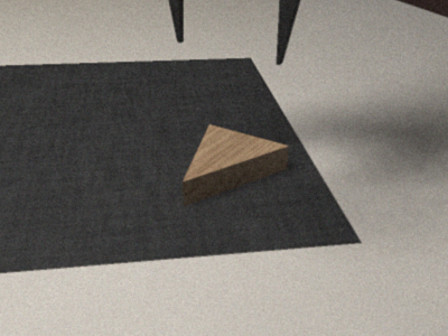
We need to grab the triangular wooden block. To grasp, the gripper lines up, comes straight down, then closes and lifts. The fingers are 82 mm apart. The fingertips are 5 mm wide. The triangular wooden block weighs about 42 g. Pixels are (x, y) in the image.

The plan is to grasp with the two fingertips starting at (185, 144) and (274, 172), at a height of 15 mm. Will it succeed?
Yes.
